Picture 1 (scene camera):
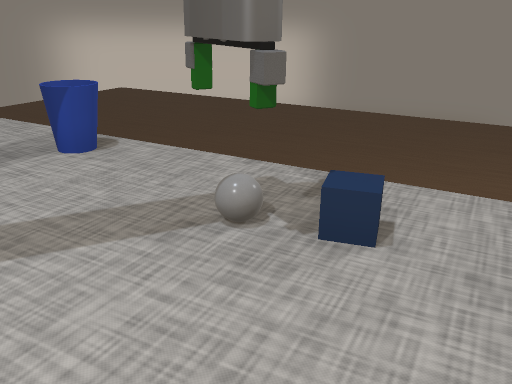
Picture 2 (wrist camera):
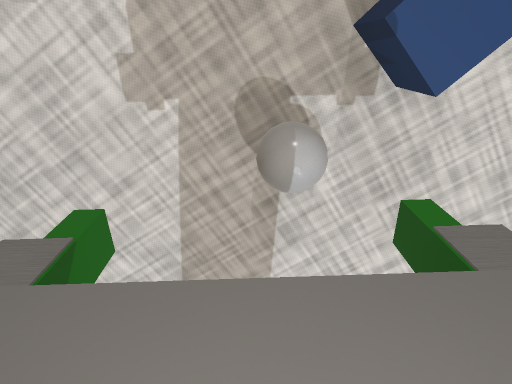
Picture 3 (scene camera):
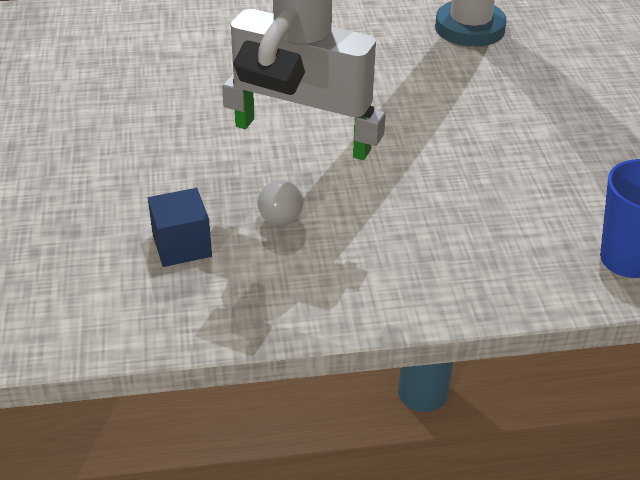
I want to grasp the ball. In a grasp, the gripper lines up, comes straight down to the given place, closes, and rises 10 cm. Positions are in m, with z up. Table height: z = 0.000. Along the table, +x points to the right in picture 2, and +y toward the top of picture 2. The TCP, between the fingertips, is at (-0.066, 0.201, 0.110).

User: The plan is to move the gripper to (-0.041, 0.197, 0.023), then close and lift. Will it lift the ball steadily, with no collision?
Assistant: Yes.
